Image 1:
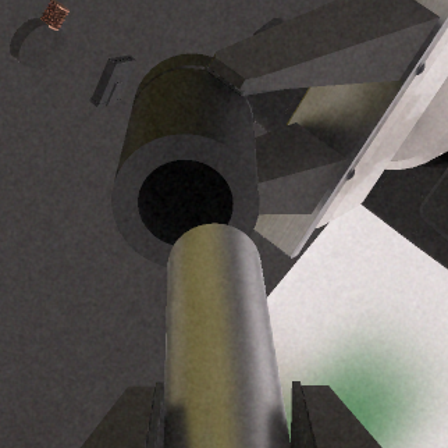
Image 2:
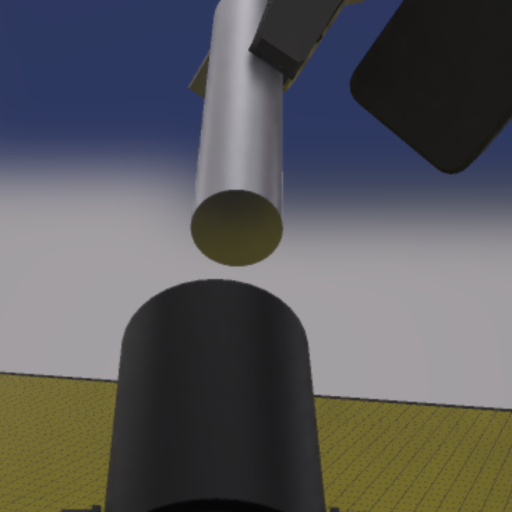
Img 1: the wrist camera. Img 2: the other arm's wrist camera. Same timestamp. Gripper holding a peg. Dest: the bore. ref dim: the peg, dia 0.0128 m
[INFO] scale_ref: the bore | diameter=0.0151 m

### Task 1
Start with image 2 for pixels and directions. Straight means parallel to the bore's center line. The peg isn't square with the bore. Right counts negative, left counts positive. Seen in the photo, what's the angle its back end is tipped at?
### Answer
-2.7°
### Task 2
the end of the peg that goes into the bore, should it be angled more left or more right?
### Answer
right
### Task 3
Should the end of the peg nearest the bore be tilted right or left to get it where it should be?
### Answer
right
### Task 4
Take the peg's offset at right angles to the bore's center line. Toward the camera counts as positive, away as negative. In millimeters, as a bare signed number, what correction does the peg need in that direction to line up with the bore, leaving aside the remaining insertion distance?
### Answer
-3.6
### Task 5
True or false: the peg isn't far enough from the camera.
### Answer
True
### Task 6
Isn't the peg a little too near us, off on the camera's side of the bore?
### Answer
Yes
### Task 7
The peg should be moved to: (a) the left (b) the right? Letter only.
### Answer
a
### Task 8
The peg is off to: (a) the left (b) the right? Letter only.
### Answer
b
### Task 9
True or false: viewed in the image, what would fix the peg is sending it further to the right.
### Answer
False
